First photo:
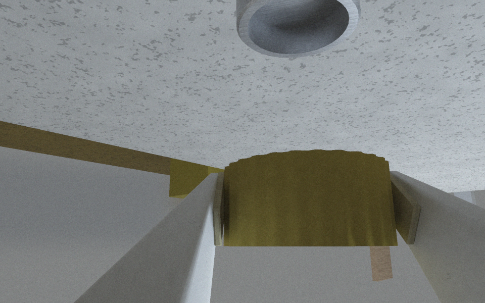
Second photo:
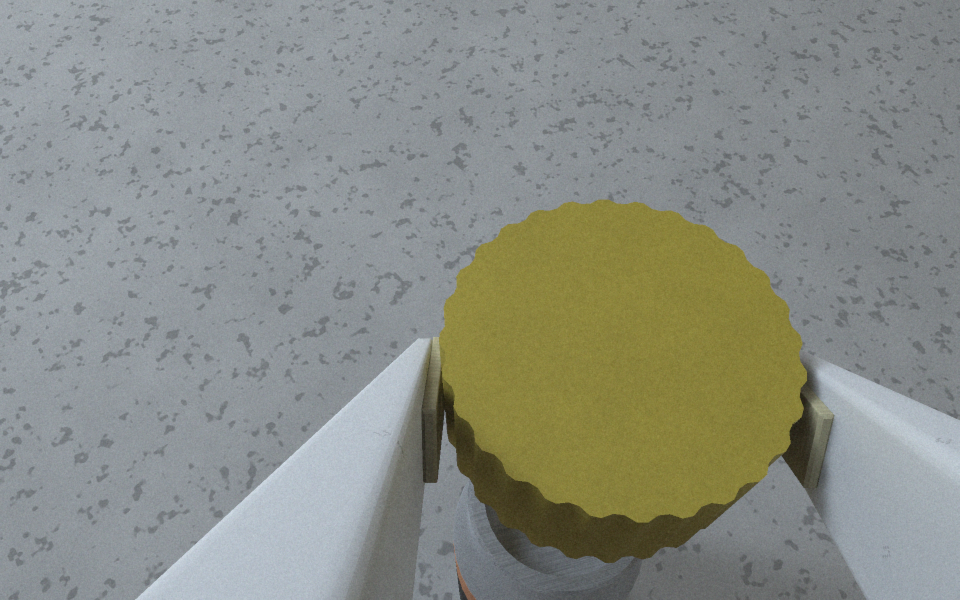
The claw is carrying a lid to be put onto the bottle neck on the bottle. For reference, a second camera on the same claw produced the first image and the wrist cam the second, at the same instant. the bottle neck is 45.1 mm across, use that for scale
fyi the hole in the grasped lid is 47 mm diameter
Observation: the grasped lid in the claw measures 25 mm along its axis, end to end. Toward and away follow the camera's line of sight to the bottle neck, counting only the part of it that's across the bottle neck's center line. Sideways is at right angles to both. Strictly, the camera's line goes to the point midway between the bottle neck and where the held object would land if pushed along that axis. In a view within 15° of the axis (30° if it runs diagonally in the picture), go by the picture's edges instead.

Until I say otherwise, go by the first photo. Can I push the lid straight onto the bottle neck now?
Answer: Yes. It's lined up and straight, so push it straight on.
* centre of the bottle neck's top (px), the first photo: [297, 27]
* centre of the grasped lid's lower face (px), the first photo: [303, 170]
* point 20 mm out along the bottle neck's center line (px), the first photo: [299, 77]
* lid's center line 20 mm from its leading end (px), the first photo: [306, 231]
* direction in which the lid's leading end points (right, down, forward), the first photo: [0.00, -0.97, 0.24]
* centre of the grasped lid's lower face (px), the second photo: [594, 406]
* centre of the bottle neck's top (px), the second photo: [560, 496]
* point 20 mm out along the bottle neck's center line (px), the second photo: [569, 469]
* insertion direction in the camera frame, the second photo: [0.00, 0.52, 0.85]
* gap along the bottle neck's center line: 53.8 mm
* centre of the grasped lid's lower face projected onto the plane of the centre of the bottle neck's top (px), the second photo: [562, 495]
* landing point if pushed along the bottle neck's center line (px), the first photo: [295, 28]
